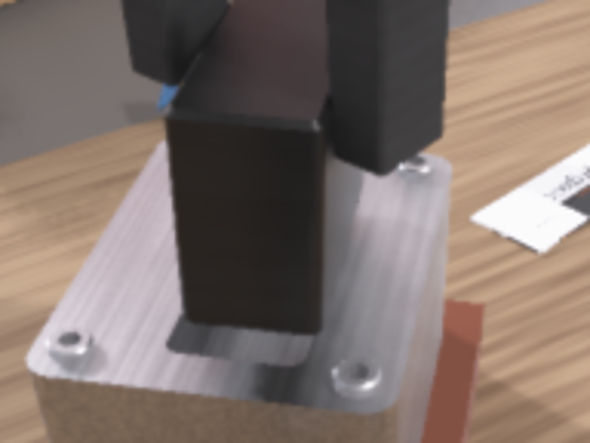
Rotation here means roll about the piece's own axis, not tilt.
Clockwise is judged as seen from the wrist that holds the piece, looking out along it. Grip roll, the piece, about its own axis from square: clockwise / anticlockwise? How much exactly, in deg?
32 deg anticlockwise
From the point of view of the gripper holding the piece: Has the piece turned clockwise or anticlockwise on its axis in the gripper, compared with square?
anticlockwise
